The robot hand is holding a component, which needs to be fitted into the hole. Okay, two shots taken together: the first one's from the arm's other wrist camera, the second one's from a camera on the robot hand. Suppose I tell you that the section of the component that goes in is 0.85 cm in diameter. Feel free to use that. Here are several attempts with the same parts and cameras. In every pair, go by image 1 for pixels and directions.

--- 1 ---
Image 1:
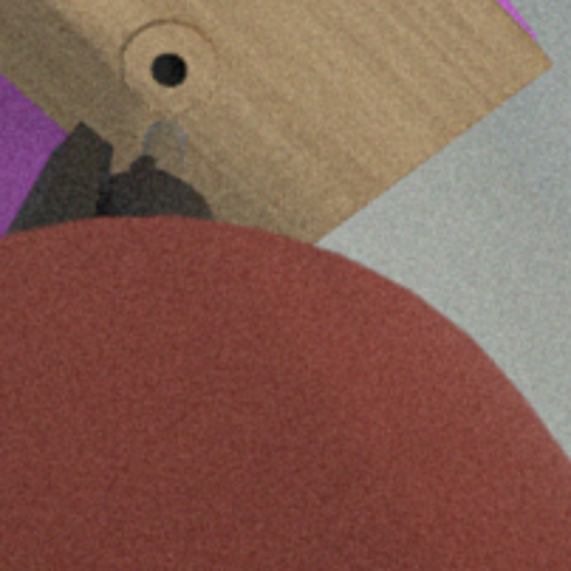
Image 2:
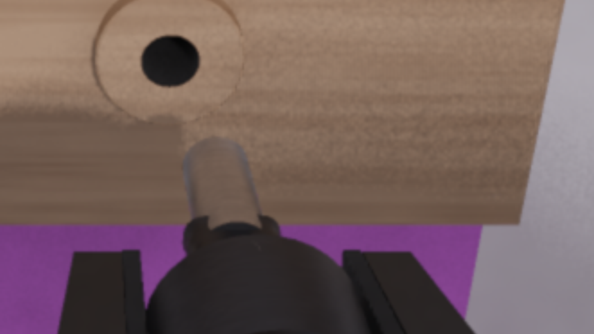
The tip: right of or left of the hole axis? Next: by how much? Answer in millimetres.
4 mm right

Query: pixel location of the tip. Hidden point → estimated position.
(166, 137)

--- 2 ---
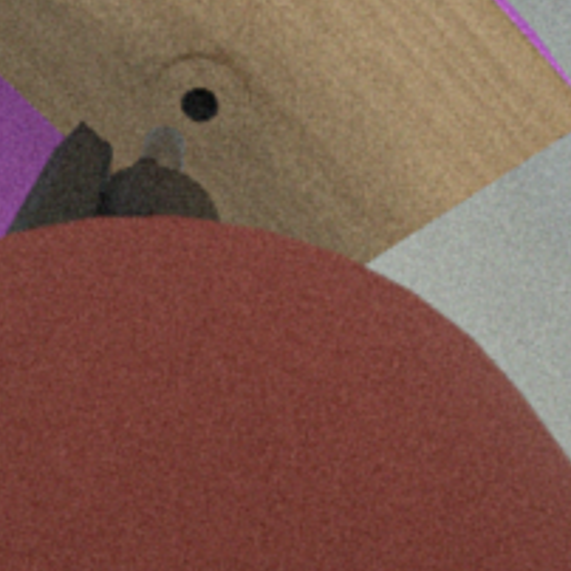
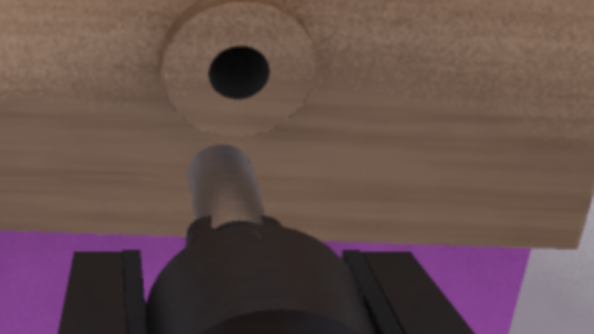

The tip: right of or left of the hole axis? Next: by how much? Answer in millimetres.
5 mm left

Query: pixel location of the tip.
(164, 144)

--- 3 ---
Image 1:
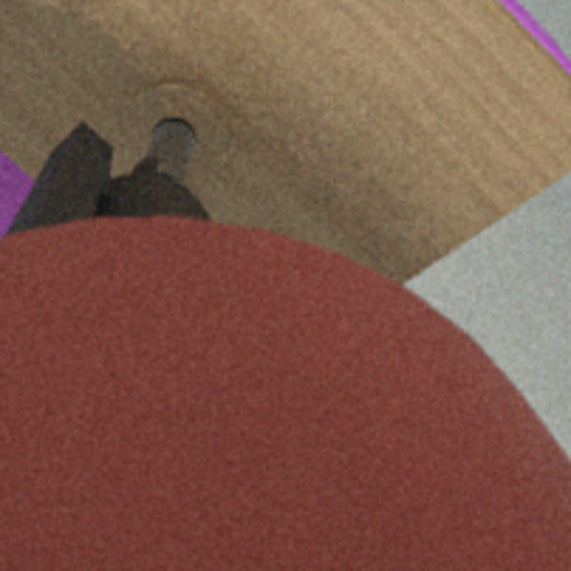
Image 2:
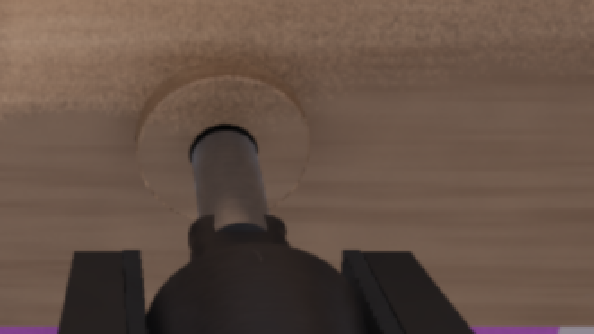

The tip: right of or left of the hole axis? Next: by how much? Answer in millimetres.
0 mm

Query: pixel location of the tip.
(173, 138)
